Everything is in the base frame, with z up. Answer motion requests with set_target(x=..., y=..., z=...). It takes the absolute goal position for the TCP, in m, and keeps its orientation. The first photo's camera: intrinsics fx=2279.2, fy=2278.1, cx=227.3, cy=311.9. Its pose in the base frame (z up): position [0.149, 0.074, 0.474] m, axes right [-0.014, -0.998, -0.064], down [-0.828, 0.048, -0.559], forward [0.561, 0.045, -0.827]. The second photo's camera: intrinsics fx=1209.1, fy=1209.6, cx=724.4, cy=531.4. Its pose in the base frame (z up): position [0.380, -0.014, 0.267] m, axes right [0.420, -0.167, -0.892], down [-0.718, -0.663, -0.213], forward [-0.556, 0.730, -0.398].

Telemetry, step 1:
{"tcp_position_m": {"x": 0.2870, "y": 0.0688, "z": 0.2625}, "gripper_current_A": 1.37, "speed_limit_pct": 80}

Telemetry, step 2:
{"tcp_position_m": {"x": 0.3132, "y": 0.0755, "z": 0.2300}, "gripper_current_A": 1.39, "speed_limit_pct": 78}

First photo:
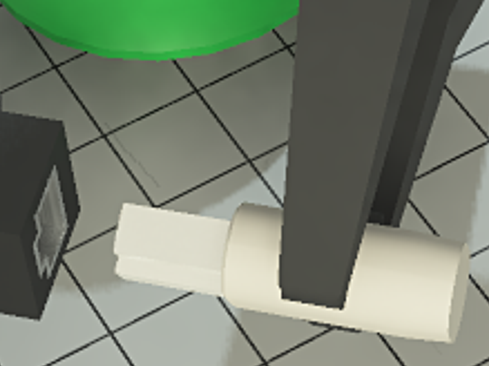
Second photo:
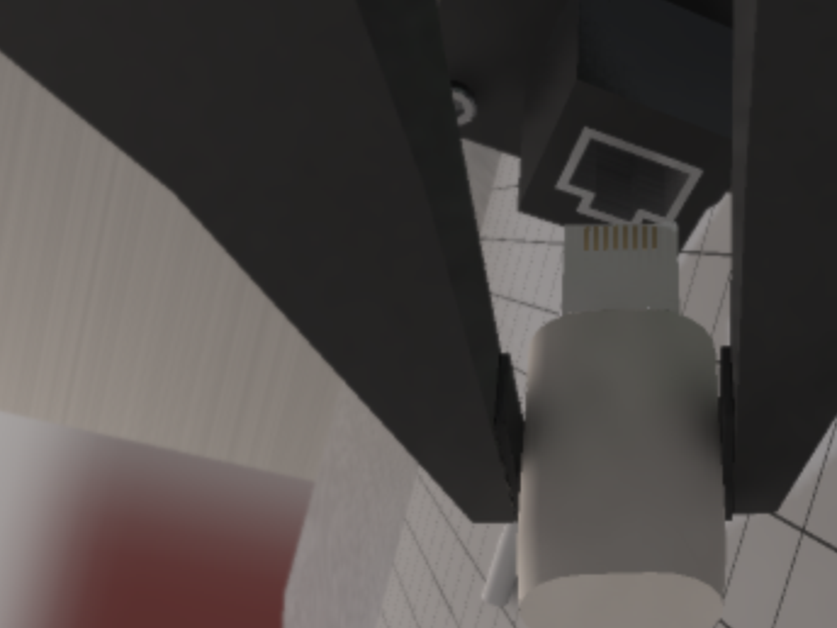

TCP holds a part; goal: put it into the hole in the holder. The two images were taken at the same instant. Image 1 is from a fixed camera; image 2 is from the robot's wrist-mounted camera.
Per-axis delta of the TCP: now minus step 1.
{"x": 0.0262, "y": 0.0067, "z": -0.0325}

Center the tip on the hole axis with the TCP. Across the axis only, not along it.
set_target(x=0.3136, y=0.0754, z=0.2294)

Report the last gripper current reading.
1.39 A

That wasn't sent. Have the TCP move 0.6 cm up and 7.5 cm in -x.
set_target(x=0.2382, y=0.0755, z=0.2360)
